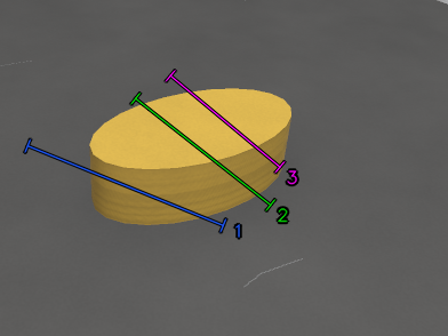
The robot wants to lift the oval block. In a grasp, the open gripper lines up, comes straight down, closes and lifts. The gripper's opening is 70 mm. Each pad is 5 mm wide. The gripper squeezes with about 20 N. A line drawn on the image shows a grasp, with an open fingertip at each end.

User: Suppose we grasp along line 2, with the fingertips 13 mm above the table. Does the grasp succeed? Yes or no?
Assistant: Yes
